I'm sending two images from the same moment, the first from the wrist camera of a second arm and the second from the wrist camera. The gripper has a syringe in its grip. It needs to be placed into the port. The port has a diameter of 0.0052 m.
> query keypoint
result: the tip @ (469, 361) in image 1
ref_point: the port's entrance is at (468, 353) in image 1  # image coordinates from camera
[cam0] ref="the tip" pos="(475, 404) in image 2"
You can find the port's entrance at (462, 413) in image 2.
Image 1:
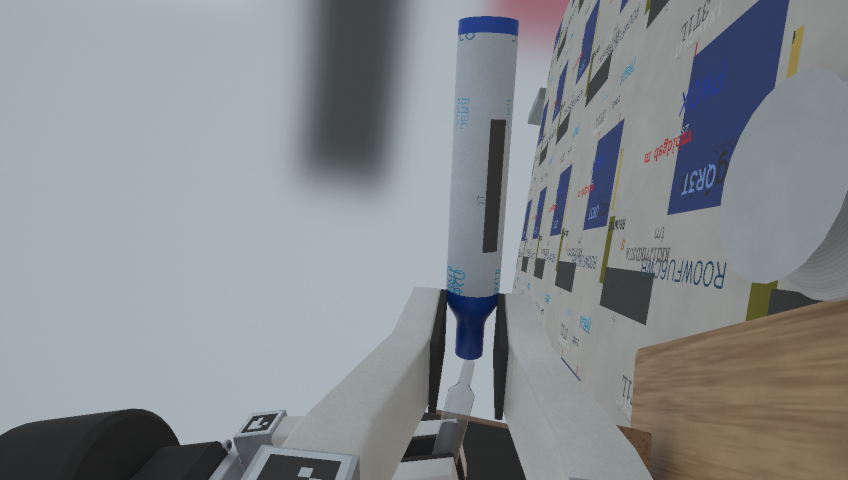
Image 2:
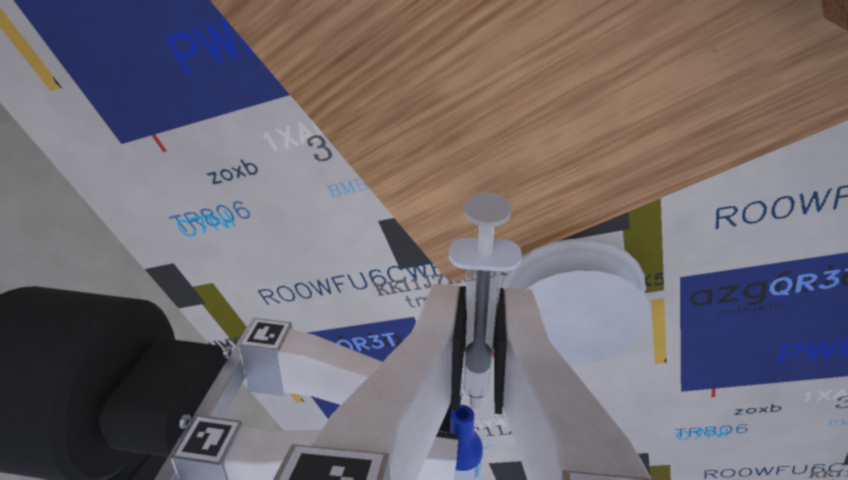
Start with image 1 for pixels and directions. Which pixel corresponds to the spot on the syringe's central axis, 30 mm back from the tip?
(450, 435)
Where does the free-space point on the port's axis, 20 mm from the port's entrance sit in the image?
(465, 408)
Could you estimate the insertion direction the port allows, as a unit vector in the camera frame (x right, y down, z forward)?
[0.03, -0.97, -0.25]
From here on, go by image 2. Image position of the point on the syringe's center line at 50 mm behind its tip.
(480, 319)
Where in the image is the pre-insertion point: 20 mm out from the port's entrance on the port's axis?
(463, 376)
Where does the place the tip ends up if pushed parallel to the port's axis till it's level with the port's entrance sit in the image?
(474, 413)
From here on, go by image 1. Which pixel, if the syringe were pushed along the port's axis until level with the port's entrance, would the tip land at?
(470, 347)
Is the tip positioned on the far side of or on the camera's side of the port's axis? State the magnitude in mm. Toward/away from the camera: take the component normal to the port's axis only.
Far side, 4.5 mm
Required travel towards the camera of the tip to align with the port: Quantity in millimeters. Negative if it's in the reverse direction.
+4.5
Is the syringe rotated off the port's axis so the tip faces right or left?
Right
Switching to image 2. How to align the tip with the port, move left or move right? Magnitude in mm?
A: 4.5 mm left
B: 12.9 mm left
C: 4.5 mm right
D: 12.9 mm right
A
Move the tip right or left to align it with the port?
Left
